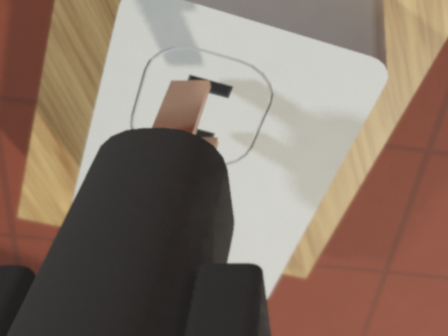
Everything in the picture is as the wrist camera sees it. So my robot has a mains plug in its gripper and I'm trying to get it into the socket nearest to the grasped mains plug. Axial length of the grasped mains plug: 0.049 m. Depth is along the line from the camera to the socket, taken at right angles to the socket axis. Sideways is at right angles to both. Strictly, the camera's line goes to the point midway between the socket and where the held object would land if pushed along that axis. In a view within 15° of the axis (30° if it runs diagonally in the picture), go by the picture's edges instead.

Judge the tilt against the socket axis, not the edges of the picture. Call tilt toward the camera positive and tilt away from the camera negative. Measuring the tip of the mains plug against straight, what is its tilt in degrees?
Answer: -3°

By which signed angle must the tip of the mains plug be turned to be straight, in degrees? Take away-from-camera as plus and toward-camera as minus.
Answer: -3°

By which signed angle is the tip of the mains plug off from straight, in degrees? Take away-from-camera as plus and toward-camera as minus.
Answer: +3°

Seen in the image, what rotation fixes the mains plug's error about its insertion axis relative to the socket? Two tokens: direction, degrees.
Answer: clockwise 21

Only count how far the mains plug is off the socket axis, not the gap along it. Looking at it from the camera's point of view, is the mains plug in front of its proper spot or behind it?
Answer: front

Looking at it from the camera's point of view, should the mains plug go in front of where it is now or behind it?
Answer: behind

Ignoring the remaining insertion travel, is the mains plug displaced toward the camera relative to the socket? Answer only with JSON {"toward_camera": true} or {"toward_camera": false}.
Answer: {"toward_camera": true}
